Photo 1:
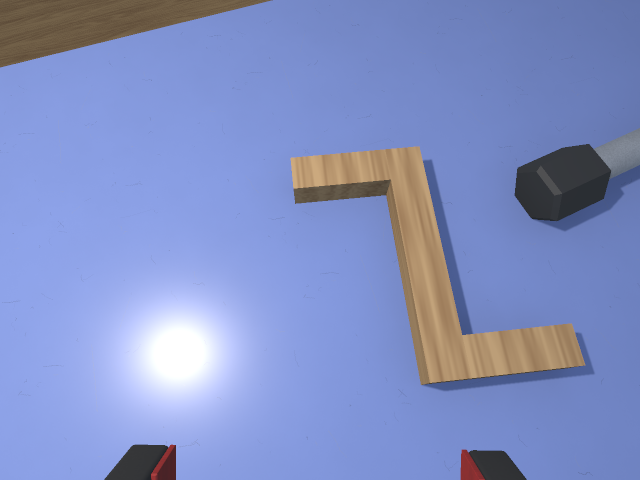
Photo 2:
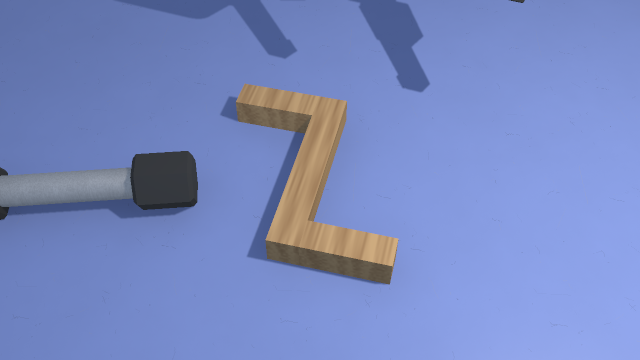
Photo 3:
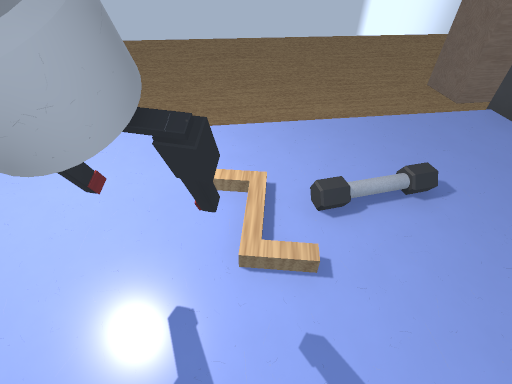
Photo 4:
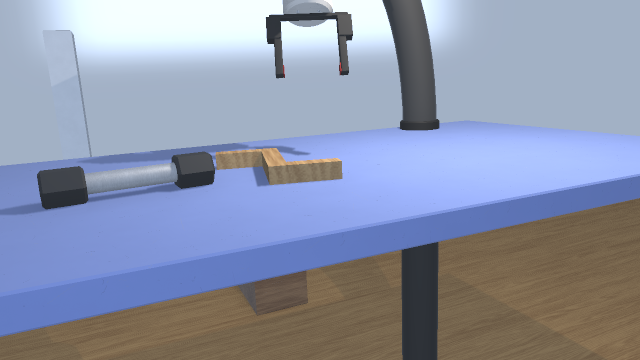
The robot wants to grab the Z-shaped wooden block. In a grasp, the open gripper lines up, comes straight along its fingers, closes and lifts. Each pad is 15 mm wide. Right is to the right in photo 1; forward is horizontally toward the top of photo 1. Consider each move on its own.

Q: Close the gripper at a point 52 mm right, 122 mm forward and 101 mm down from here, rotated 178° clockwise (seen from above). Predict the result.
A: The fingers miss it, and close on air.

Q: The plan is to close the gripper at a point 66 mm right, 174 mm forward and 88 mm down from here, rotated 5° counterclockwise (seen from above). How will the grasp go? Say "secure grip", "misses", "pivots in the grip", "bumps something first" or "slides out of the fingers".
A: misses

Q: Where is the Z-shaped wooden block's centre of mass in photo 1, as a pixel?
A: [420, 257]

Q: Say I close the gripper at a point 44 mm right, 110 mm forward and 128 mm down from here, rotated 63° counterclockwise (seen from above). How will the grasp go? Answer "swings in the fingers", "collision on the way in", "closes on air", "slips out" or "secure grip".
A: collision on the way in

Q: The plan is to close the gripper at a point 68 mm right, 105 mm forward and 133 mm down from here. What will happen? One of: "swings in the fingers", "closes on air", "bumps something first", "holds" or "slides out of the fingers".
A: bumps something first

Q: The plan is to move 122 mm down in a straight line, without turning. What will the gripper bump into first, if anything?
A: Nothing
